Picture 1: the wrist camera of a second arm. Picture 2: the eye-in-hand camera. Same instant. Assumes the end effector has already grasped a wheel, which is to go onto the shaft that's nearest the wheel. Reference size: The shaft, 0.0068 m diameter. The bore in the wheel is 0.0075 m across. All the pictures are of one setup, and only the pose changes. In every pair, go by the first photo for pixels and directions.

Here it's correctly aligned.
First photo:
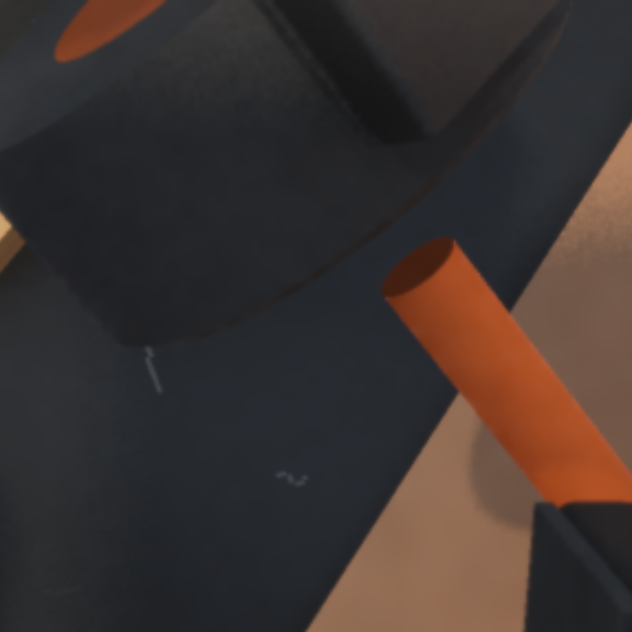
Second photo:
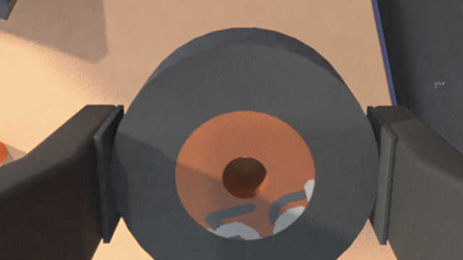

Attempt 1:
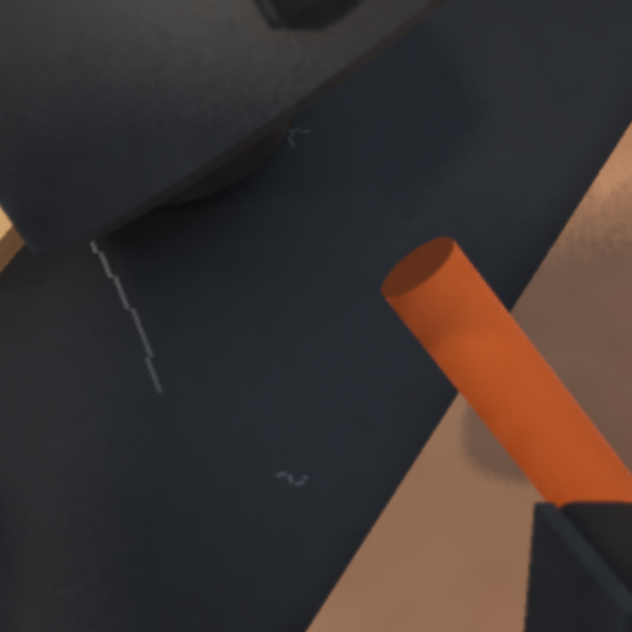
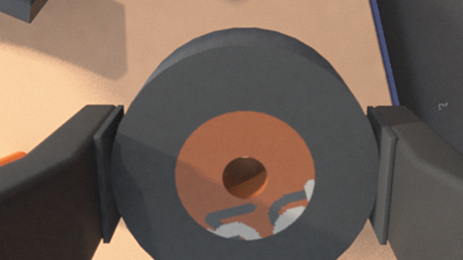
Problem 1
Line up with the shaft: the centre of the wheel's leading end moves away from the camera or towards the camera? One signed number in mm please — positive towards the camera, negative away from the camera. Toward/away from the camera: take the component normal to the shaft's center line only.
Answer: 3
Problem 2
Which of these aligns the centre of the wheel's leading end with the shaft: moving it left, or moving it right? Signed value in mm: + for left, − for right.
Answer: -1
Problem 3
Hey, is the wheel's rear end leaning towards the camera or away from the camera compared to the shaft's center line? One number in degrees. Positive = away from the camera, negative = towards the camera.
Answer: 9
